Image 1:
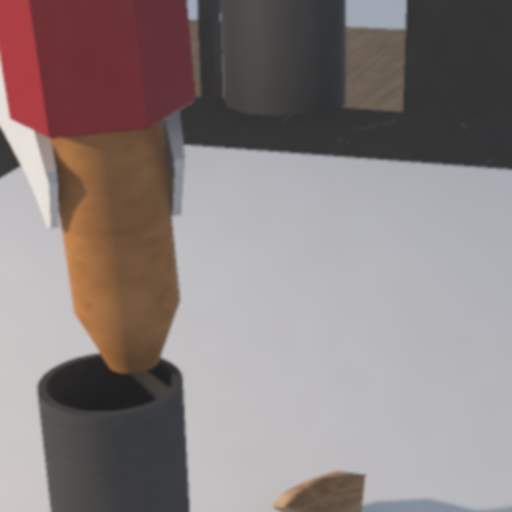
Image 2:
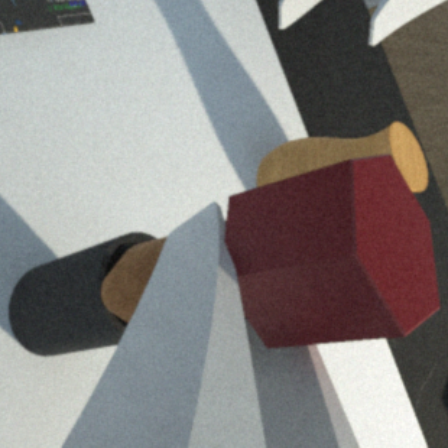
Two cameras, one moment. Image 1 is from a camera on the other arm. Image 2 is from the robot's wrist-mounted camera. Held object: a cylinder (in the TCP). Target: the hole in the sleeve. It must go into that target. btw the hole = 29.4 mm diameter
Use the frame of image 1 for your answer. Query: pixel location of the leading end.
[134, 362]

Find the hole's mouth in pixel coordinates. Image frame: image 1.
[109, 382]

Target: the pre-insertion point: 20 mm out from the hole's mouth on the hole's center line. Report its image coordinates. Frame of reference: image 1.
[103, 301]

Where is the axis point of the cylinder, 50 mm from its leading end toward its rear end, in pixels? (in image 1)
[108, 154]

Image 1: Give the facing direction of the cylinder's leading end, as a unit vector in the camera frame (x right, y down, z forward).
[0.11, 0.86, 0.50]

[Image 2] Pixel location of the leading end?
[116, 292]

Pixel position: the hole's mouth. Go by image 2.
[142, 283]

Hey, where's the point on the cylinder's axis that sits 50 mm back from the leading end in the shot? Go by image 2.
[241, 267]

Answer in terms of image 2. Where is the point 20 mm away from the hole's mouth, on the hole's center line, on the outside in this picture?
[184, 272]

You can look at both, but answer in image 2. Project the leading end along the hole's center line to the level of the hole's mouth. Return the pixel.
[116, 292]

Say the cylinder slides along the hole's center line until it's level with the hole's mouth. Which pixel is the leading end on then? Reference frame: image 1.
[134, 363]

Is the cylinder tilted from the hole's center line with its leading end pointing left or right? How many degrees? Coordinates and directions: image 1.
right, 2.8 degrees

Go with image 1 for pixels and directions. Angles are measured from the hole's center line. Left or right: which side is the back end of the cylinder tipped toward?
Left

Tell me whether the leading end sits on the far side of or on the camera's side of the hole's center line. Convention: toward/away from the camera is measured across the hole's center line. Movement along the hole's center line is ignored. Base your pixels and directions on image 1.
far side

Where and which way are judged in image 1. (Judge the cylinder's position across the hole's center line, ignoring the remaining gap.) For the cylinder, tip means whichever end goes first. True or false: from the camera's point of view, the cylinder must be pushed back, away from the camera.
False

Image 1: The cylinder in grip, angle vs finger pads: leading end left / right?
right

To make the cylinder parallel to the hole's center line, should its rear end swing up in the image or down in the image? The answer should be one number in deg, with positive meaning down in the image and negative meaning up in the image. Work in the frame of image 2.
-2.1

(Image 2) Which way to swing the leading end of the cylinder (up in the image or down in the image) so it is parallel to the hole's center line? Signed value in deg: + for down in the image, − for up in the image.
2.1
